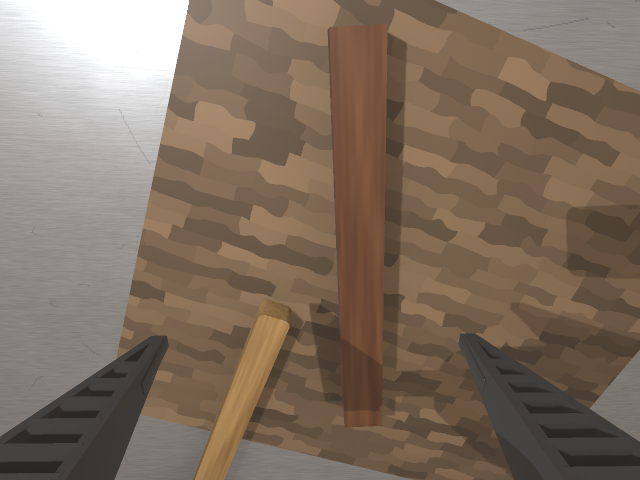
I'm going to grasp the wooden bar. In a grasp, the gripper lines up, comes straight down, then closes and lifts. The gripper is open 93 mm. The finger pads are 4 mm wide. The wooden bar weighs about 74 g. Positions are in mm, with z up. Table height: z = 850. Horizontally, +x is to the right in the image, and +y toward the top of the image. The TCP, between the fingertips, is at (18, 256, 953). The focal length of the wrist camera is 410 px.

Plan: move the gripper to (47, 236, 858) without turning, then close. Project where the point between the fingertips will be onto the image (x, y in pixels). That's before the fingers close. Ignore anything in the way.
(366, 258)

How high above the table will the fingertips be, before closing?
8 mm

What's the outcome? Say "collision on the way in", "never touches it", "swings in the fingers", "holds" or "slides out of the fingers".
holds
